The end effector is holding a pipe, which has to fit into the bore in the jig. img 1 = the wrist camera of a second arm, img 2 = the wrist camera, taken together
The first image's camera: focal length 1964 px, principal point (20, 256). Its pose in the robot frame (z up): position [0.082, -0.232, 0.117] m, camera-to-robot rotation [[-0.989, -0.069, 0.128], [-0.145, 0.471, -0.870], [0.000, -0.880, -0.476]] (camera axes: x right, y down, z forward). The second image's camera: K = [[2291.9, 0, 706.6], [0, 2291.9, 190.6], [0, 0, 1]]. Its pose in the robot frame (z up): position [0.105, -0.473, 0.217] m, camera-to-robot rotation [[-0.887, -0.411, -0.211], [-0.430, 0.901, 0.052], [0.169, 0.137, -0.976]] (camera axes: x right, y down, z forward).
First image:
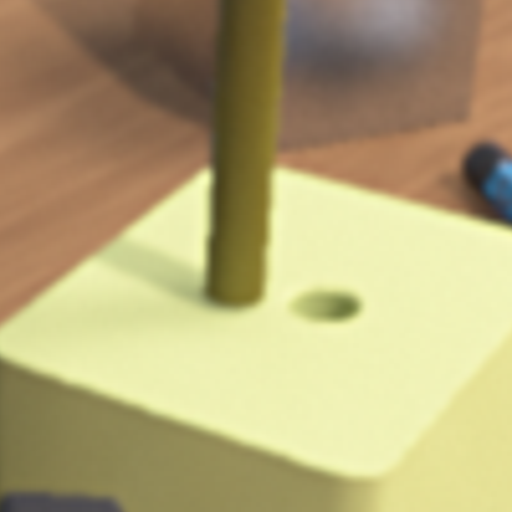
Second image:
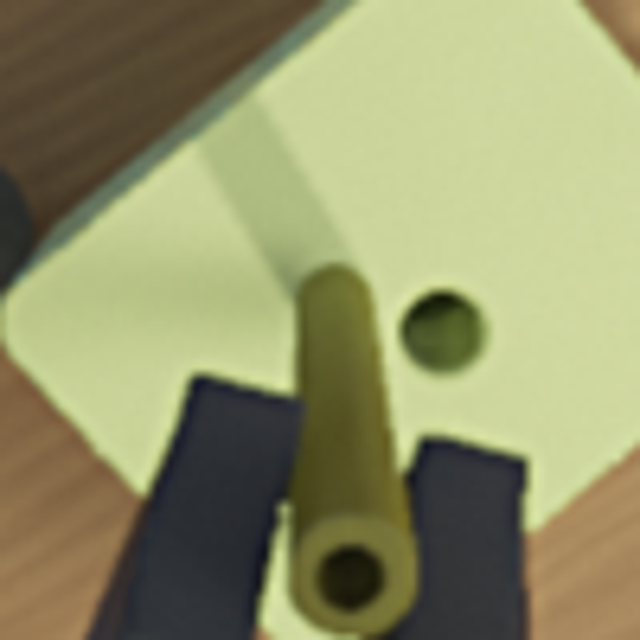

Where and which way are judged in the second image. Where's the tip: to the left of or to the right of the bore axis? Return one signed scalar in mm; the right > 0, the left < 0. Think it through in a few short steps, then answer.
Tip at (335, 302), bore at (441, 332)
Gap along the axis ≈ 1.2 mm
Pushed straight in, it lands at (335, 300)
Its miss has a component of 105.4 px to the left
Scale that way ≈ 10.59 px/mm
Offset = 105.4 / 10.59 = 10.0 mm
Answer: -10.0

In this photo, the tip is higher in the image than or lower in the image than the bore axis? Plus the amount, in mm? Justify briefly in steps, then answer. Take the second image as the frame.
Tip at (335, 302), bore at (441, 332)
Gap along the axis ≈ 1.2 mm
Pushed straight in, it lands at (335, 300)
Its miss has a component of 35.6 px toward the top of the picture
Scale that way ≈ 10.32 px/mm
Offset = 35.6 / 10.32 = 3.4 mm
Answer: higher, 3.4 mm

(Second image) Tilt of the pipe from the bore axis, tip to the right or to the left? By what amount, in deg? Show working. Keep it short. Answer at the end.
Tip at (335, 302)
50 mm back along its center line: (342, 428)
If it were straight, that would be at (342, 428)
The difference has a component of 0.0 px to the left
At about 13.87 px/mm, that's 0.0 / 13.87 = 0.0 mm
Its back end leans asin(0.0 / 50) = 0° that way
Answer: 0°

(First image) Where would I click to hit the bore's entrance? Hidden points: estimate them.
(322, 302)

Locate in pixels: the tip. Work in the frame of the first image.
(235, 292)

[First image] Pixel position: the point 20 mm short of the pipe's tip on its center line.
(244, 140)

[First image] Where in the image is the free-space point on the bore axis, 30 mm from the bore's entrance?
(342, 70)

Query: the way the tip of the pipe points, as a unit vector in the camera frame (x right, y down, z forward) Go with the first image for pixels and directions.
[0.00, 0.88, 0.48]

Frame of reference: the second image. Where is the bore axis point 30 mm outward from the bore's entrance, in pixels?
(461, 403)

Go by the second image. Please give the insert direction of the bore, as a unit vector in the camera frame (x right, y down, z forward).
[-0.17, -0.14, 0.98]

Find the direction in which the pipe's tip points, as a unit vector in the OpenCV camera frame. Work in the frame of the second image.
[-0.17, -0.14, 0.98]

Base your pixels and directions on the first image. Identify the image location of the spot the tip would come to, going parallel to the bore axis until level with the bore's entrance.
(234, 301)
